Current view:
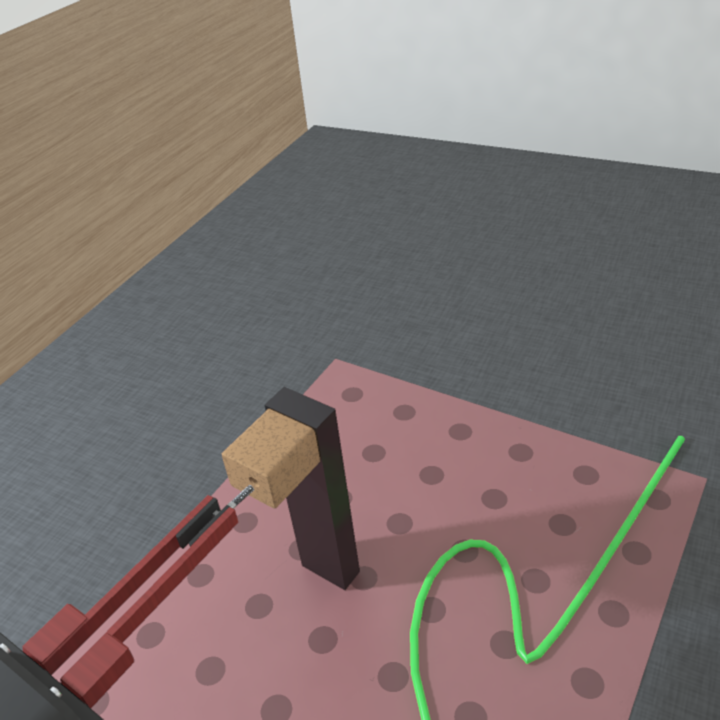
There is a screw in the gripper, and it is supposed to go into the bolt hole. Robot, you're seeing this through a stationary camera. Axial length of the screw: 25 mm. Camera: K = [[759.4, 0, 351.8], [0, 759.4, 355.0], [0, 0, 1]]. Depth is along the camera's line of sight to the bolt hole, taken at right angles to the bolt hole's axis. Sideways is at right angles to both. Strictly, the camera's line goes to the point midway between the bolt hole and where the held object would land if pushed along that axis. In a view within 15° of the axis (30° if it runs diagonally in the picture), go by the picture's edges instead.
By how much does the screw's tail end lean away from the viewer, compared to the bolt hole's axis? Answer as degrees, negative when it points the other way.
4
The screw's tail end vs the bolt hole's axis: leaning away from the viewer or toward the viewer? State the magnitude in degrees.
away, 4°
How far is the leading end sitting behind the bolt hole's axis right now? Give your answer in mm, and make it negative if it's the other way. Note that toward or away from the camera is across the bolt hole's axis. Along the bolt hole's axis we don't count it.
-12.5
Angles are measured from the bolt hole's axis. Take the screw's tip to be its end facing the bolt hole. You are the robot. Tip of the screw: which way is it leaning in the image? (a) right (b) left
a
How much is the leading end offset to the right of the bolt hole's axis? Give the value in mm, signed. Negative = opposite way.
1.2
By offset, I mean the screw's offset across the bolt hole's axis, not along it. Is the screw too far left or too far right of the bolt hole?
right
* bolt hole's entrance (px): (254, 482)
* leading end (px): (251, 487)
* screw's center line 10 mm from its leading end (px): (237, 500)
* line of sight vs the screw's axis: 70°
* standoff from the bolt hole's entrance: 8.8 mm
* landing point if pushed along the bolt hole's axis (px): (262, 476)
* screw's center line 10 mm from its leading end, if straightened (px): (239, 500)
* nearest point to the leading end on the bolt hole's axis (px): (243, 492)
